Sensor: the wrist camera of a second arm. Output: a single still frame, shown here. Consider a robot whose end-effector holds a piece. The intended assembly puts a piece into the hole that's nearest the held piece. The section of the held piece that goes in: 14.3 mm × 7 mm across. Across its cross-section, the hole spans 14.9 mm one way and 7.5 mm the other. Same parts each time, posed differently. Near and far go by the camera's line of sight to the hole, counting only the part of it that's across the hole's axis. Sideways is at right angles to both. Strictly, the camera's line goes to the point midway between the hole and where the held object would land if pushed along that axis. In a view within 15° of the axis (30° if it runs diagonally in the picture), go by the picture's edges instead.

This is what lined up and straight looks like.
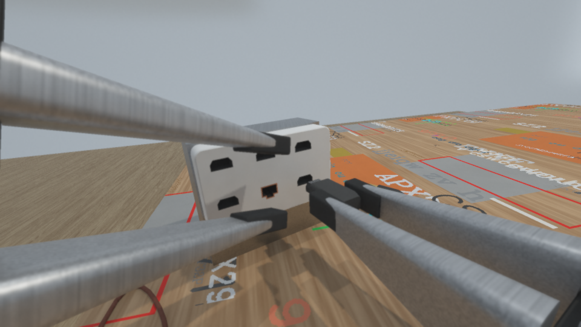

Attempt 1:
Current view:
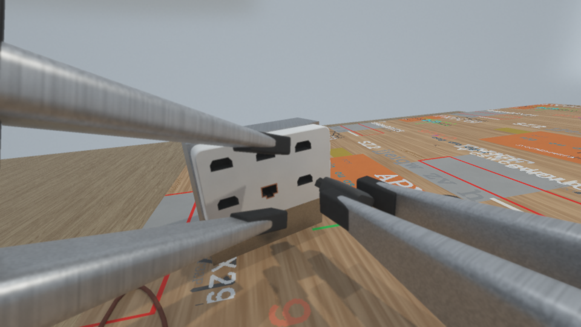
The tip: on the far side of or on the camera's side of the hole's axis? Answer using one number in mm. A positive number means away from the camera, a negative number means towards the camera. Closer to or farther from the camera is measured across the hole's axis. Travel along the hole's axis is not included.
1.6

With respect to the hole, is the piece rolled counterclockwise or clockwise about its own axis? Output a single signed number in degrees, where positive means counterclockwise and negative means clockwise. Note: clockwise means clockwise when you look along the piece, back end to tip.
-28.8
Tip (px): [322, 183]

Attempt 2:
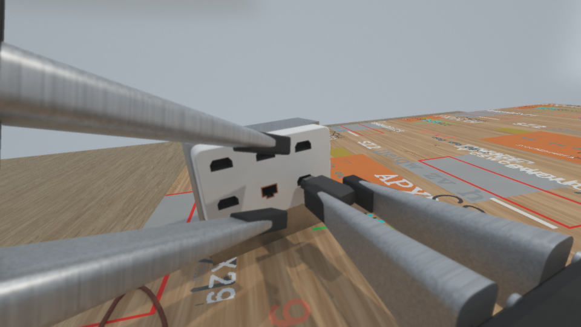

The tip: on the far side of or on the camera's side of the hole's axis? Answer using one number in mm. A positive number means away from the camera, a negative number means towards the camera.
-0.1

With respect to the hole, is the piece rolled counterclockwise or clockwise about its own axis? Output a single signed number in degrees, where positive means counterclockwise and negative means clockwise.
0.0
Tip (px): [307, 181]
